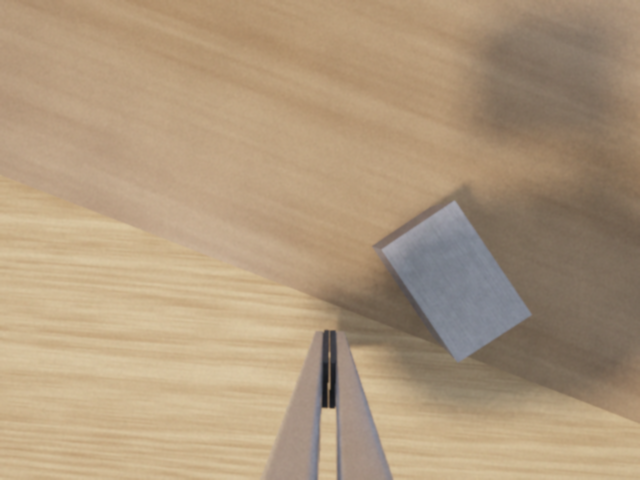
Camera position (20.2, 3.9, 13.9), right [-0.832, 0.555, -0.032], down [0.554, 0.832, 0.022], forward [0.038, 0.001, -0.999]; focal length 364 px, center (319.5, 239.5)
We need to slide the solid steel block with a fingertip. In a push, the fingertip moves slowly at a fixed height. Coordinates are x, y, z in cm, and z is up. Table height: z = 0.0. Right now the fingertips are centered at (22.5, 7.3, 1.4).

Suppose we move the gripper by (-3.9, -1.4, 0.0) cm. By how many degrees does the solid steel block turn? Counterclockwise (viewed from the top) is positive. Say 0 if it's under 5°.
-28

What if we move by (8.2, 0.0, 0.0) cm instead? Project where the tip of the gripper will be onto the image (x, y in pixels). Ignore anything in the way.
(136, 476)

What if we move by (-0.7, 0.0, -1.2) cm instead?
(344, 331)

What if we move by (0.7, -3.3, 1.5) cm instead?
(250, 289)
